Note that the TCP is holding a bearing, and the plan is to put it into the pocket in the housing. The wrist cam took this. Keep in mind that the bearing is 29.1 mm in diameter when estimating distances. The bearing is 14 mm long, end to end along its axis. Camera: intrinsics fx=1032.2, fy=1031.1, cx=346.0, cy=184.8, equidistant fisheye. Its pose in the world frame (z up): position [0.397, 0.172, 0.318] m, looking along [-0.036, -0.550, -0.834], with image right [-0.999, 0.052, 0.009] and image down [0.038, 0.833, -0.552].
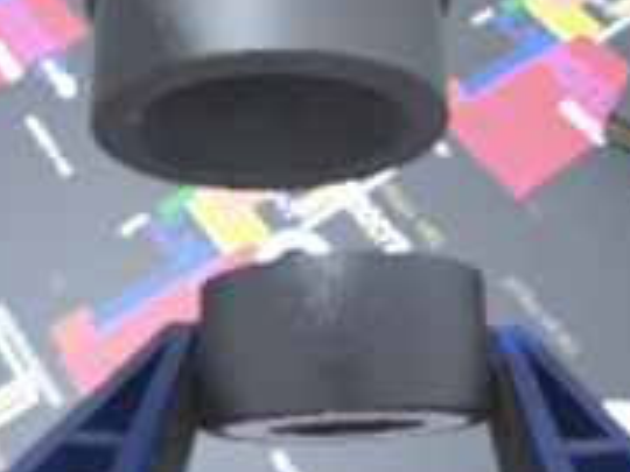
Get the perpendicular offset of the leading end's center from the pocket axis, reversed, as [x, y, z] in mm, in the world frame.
[6.8, -0.3, -1.2]
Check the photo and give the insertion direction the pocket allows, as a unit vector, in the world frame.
[0.00, -0.97, 0.24]
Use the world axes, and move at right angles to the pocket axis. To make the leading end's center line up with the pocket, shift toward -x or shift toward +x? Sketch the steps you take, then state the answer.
Move to the right ≈ -6.8 mm, along [-1.00, 0.00, -0.01]
Move away from the viewer ≈ 1.3 mm, along [0.01, -0.24, -0.97]
x: -6.8 × -1.0 + 1.3 × 0.01 = 6.8 mm
Final answer: +x
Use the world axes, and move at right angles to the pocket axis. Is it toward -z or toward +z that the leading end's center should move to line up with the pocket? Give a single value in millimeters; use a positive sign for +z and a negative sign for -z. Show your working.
Move to the right ≈ -6.8 mm, along [-1.00, 0.00, -0.01]
Move away from the viewer ≈ 1.3 mm, along [0.01, -0.24, -0.97]
z: -6.8 × -0.01 + 1.3 × -0.97 = -1.2 mm
Final answer: -1.2
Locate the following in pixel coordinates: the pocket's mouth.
(270, 134)
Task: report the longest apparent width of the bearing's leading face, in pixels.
285
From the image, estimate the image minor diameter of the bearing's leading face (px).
68
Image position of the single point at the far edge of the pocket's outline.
(275, 180)
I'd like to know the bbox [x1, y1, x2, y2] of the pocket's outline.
[135, 75, 405, 180]
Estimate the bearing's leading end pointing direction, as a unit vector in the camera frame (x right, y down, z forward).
[-0.05, -0.94, 0.33]
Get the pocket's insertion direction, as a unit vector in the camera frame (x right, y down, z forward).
[-0.05, -0.94, 0.33]
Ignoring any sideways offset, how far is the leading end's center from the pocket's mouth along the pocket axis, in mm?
17.9 mm
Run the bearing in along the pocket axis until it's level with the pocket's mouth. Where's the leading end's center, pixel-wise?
(333, 127)
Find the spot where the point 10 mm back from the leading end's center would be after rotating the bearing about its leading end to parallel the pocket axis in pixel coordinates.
(345, 386)
